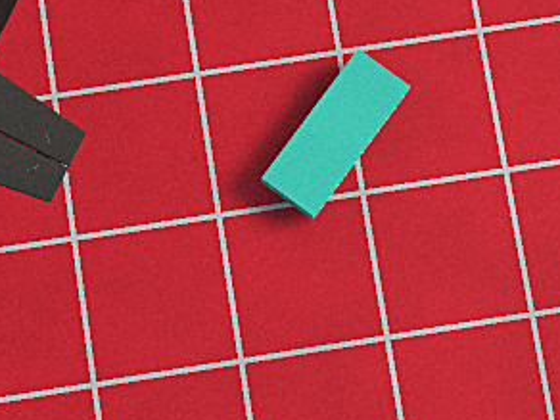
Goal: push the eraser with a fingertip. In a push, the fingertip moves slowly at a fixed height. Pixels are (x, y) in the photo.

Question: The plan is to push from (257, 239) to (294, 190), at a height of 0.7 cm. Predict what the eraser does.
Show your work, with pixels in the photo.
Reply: In the photo, it goes mostly up.
The center of mass is at (335, 135).
The push's line passes through the center of mass.
Pushing up, through the center of mass, slides it with almost no turn.
Answer: It slides along with almost no turn.
